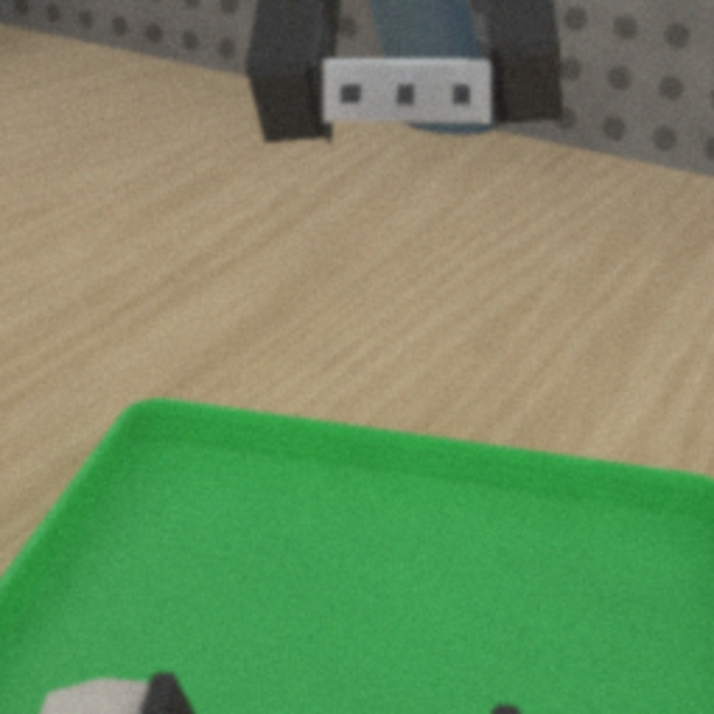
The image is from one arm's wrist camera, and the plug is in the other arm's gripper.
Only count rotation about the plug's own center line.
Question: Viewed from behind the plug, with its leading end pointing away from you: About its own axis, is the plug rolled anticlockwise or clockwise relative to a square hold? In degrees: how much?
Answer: Anticlockwise, 5°
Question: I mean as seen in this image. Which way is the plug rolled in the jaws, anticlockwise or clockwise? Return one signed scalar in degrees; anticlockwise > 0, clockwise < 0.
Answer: -5
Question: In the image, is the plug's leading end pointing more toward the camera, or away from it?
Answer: Toward
